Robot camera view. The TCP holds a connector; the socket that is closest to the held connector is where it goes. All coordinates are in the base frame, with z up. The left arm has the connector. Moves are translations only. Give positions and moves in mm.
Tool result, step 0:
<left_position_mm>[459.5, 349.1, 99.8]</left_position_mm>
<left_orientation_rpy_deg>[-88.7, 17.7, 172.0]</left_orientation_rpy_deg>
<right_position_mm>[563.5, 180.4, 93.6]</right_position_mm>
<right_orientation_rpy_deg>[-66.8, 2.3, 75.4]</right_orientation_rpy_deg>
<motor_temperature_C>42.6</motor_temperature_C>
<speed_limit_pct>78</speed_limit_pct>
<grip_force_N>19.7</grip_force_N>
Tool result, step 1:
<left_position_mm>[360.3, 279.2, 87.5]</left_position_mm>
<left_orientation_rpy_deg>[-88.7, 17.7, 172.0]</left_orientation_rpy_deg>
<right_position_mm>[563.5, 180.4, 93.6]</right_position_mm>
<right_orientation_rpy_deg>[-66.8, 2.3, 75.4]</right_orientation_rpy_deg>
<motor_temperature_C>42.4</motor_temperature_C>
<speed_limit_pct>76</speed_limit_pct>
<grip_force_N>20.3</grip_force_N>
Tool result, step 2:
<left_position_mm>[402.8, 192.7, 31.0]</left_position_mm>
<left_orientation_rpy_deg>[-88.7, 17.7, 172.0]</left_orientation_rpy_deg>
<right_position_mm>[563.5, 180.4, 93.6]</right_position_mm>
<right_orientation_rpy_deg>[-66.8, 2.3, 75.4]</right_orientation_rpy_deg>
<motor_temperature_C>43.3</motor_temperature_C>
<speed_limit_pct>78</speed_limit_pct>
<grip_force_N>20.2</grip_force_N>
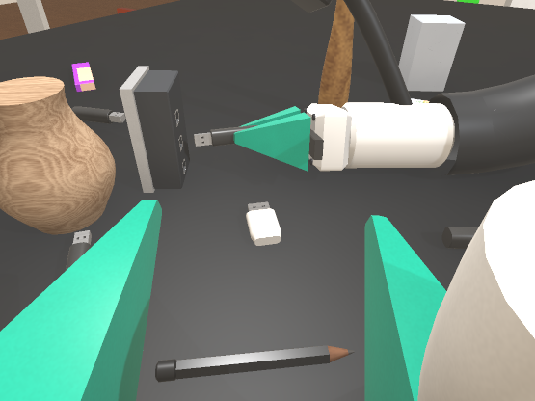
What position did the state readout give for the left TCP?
[402.8, 192.7, 31.0]
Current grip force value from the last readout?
20.2 N
